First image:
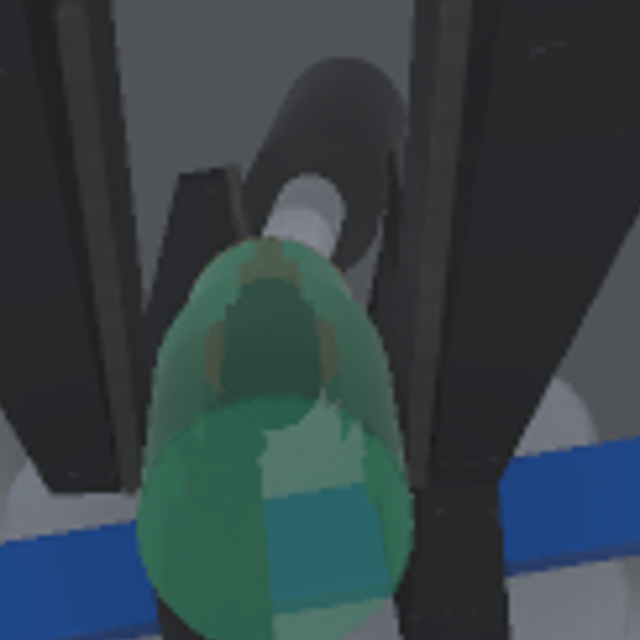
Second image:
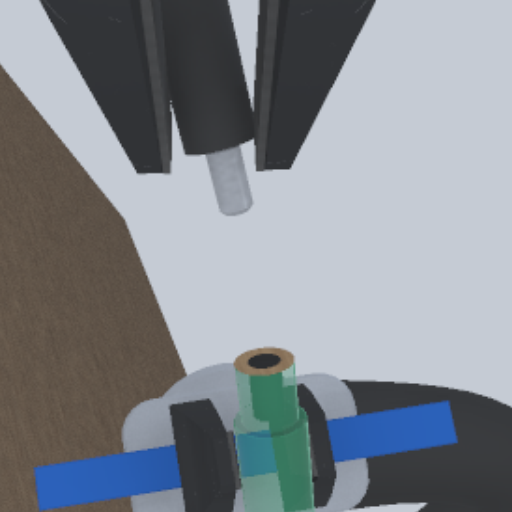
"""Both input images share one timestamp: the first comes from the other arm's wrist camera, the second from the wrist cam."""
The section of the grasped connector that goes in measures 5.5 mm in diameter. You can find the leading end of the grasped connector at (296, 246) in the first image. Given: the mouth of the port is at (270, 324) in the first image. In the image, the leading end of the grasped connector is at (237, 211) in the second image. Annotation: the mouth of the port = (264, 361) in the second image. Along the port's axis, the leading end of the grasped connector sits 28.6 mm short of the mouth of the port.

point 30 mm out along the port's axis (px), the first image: (267, 205)
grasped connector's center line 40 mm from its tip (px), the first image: (342, 124)
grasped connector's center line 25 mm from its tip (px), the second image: (197, 48)
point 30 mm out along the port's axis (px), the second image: (247, 197)
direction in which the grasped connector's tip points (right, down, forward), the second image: [0.26, 0.88, 0.41]
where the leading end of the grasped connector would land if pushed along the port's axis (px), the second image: (255, 369)
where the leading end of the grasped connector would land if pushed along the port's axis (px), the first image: (303, 366)
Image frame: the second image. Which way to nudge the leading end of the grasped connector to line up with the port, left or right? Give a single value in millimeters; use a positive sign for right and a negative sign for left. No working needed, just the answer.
1.8
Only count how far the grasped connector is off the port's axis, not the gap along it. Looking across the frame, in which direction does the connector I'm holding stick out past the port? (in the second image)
To the left.
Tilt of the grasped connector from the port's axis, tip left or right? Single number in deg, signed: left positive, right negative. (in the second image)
-7
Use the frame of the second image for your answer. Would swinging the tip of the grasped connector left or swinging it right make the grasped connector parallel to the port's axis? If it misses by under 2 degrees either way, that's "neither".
left
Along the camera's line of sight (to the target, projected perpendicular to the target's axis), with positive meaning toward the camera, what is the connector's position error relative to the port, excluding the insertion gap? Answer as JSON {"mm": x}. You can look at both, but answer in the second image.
{"mm": 3.0}
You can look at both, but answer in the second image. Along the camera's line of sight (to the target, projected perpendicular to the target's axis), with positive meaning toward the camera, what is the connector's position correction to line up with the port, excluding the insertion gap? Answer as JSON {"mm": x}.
{"mm": -3.0}
